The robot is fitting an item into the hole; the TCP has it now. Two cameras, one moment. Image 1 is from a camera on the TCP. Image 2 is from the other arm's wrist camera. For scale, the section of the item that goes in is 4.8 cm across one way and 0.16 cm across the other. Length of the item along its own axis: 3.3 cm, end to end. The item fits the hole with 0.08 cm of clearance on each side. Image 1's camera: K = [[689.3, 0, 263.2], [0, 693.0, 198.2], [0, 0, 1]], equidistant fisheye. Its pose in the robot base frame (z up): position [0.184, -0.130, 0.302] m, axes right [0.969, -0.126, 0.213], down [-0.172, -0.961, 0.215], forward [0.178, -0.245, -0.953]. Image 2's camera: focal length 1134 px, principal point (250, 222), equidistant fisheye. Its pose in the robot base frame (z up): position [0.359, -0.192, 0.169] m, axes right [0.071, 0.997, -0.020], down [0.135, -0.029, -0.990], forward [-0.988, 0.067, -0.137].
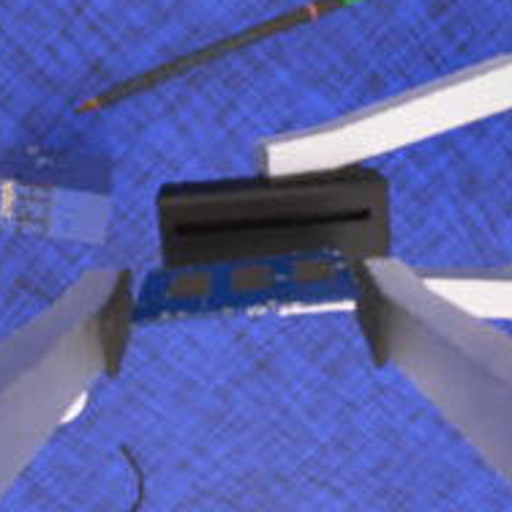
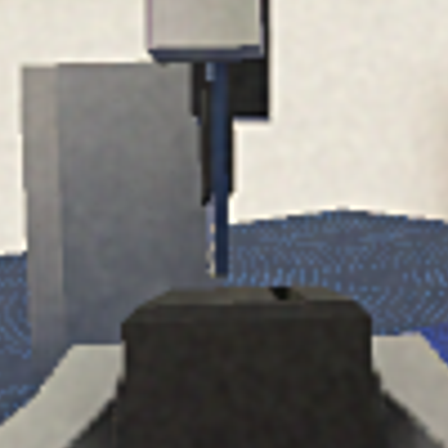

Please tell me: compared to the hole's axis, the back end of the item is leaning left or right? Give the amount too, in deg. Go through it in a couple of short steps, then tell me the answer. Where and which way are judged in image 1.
Leading end at (242, 261)
30 mm back along its center line: (244, 306)
If it were straight, that would be at (246, 308)
The difference has a component of 1.3 px left
At about 4.8 px/mm, that's 1.3 / 4.8 = 0.3 mm
Its back end leans asin(0.3 / 30) = 1° that way, so its leading end points right
Final answer: Left, 1°

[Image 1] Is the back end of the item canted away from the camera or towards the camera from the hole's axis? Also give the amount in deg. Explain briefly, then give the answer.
Leading end at (242, 261)
30 mm back along its center line: (244, 306)
If it were straight, that would be at (246, 308)
The difference has a component of 2.3 px towards the camera
At about 4.43 px/mm, that's 2.3 / 4.43 = 0.5 mm
Its back end leans asin(0.5 / 30) = 1° that way, so its leading end points away from the camera
Final answer: Towards, 1°

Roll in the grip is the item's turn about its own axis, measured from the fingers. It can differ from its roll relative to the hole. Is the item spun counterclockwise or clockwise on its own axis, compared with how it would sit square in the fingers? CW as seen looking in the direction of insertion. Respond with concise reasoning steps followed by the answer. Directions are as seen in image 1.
Across its leading end, its midline runs from (150, 272) to (336, 249)
Square in the fingers, that would run from (149, 264) to (336, 257)
So it's rolled about 5° counterclockwise
Final answer: Counterclockwise

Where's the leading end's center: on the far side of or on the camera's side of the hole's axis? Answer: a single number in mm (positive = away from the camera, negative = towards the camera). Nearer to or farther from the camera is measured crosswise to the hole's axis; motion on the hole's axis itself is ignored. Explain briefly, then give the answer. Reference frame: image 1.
Image 1: leading end at (242, 261), hole at (273, 221)
Image 2: leading end at (216, 274), hole at (284, 292)
Let g be the gap along the axis, d the offset away from image 1's camera, and s the offset to the right in image 1
s ≈ -8.9 mm
In image 1 it looks 7.8 mm out along the axis: 0.28 g + 0.96 d + 0.09 s = 7.8
In image 2 it looks 2.7 mm out along the axis: 1.0 g - 0.04 s = 2.7
Solving: g = 2.3 mm, d = 8.3 mm
Final answer: 8.3

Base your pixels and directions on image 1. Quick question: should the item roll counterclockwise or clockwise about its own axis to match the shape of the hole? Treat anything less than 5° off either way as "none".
none

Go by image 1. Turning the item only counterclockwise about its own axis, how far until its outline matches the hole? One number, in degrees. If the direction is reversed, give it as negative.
-3
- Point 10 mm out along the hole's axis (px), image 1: (276, 233)
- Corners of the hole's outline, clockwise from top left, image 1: (173, 223), (370, 208), (371, 220), (174, 235)
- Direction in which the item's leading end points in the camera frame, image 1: [-0.04, -0.22, 0.97]
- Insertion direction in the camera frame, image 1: [-0.05, -0.24, 0.97]
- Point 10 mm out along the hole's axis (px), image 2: (281, 214)
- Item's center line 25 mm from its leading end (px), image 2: (214, 92)
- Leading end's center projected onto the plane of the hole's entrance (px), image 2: (217, 291)
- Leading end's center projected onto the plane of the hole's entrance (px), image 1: (242, 258)

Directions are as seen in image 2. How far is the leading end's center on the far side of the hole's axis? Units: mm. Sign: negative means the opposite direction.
8.3

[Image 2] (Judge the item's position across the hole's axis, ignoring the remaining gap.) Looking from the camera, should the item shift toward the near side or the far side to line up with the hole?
Near side
